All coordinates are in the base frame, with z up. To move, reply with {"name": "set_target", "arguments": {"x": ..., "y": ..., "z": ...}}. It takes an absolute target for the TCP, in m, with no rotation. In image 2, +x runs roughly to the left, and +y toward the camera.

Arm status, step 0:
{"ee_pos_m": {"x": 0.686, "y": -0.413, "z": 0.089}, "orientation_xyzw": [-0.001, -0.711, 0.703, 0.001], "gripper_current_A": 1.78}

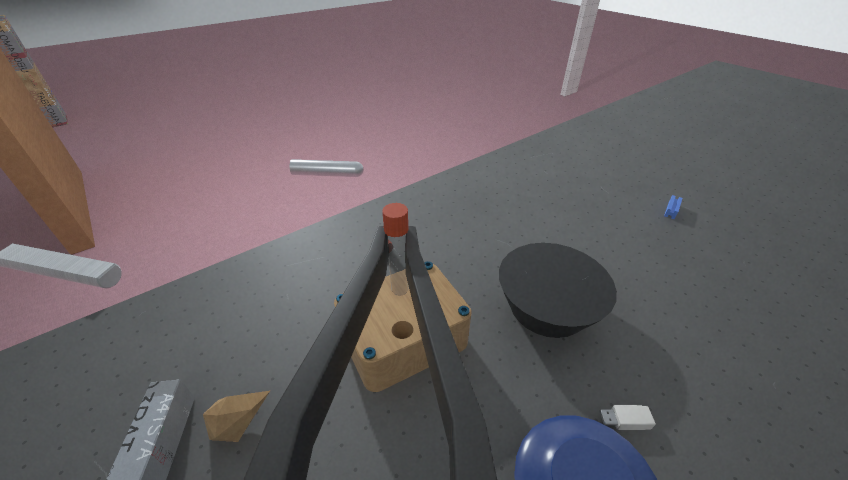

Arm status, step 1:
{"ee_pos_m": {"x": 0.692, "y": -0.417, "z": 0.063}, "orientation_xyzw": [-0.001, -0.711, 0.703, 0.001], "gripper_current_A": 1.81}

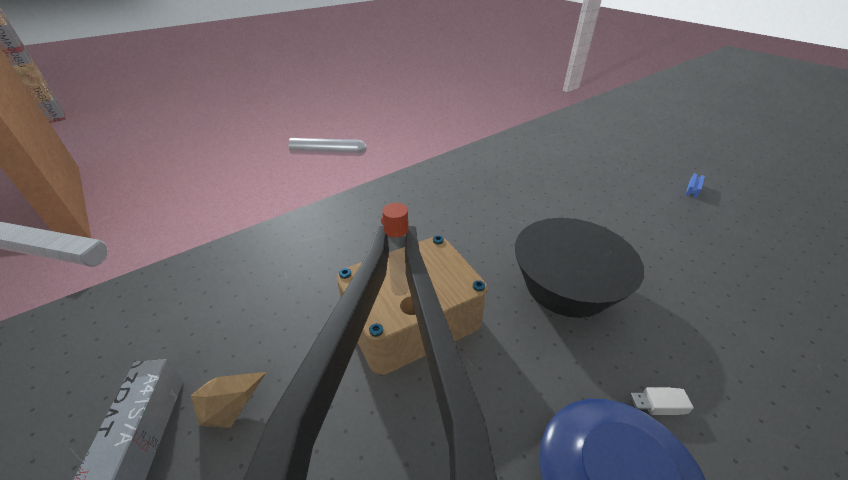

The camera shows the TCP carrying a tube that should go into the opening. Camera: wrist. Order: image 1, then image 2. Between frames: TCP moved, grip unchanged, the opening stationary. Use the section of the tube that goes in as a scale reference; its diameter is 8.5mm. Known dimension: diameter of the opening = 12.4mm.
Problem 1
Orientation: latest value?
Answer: [-0.001, -0.711, 0.703, 0.001]
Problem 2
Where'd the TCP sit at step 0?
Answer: {"x": 0.686, "y": -0.413, "z": 0.089}
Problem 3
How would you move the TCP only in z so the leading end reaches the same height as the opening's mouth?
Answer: {"name": "set_target", "arguments": {"x": 0.692, "y": -0.417, "z": 0.052}}
